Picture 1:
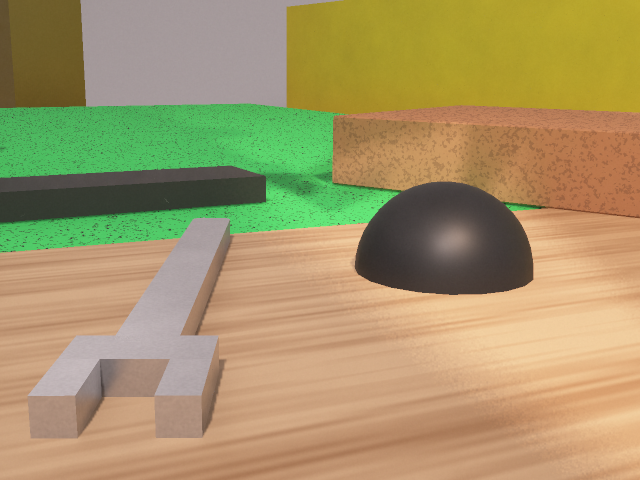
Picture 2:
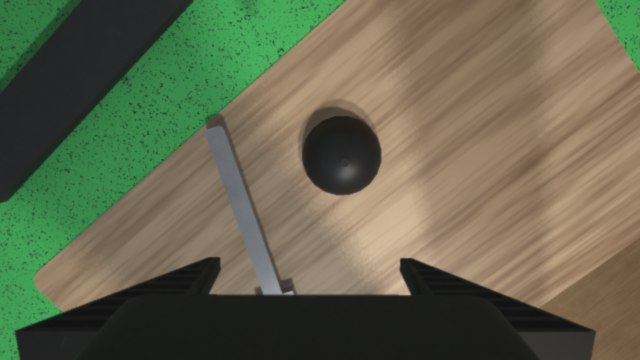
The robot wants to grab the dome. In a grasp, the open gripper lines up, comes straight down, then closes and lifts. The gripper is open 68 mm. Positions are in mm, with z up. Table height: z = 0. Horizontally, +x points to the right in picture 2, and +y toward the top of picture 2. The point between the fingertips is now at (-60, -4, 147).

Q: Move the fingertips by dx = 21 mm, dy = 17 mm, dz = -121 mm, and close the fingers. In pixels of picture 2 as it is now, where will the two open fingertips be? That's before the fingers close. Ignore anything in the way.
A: (292, 161) and (393, 162)

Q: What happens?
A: It slips out of the fingers as they lift.

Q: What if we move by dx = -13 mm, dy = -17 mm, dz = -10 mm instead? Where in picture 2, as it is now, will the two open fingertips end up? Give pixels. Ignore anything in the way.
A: (196, 292) and (361, 292)

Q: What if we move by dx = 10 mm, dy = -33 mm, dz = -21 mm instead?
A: (258, 311) and (408, 312)
